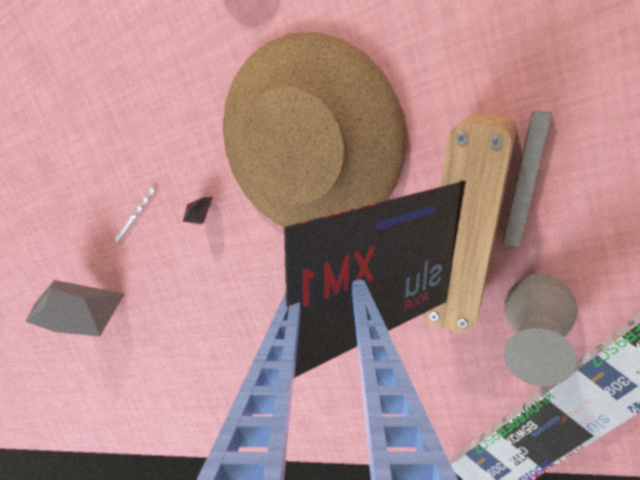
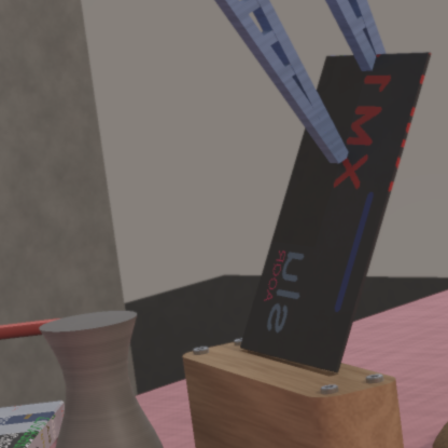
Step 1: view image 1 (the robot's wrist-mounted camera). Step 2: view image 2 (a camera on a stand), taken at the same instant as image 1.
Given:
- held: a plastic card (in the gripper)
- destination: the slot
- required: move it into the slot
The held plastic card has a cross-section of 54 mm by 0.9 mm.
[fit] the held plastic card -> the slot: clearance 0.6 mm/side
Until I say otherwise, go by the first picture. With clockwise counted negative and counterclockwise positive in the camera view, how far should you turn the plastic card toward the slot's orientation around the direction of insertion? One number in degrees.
-3°

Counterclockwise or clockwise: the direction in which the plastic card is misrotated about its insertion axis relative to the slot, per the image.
counterclockwise

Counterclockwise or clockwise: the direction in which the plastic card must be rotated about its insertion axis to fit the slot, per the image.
clockwise

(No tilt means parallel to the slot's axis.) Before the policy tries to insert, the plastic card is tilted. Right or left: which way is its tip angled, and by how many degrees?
Right, 25 degrees

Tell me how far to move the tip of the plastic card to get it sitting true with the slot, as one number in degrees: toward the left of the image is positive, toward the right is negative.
25°
